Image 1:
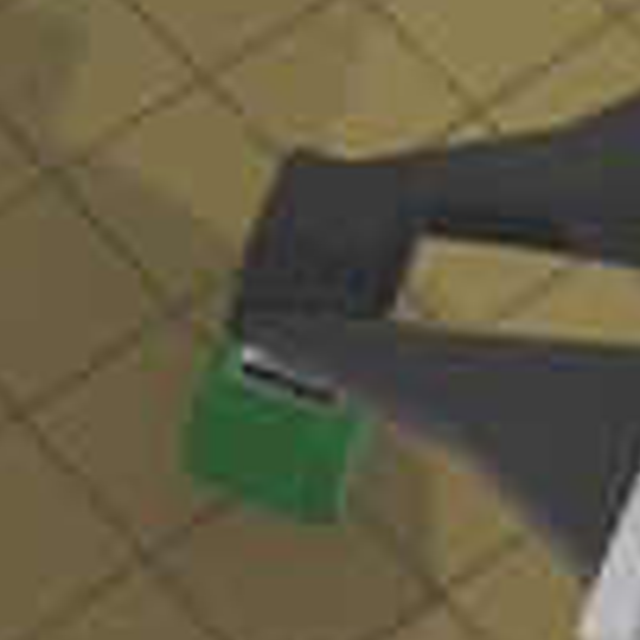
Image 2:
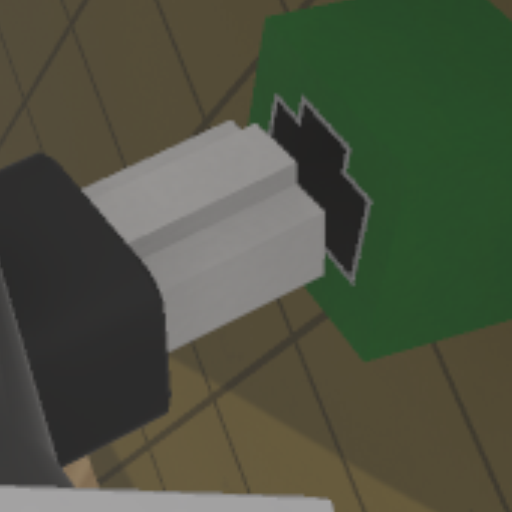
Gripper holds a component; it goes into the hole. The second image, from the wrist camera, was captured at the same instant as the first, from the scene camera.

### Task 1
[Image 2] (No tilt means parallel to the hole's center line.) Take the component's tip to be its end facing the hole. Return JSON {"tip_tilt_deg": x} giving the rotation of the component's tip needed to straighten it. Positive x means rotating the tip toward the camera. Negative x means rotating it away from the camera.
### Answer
{"tip_tilt_deg": -3.4}
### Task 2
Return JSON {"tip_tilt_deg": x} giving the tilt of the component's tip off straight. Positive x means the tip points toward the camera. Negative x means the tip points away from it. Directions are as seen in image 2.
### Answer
{"tip_tilt_deg": 3.4}
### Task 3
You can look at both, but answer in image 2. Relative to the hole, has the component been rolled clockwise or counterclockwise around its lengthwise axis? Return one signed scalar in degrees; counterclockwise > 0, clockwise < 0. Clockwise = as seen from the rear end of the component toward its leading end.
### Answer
0.0
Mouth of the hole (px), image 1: (295, 366)
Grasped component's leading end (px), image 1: (296, 353)
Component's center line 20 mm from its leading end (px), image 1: (316, 293)
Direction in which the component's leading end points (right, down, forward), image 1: [-0.04, 0.39, 0.92]
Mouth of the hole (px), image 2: (313, 186)
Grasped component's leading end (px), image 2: (278, 194)
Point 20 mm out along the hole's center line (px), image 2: (72, 247)
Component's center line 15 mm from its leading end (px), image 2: (107, 277)
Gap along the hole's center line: 3 mm
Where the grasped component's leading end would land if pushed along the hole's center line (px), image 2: (312, 185)
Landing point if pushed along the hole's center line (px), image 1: (294, 365)
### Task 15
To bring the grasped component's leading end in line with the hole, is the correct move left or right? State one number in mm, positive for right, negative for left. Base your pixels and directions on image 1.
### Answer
0
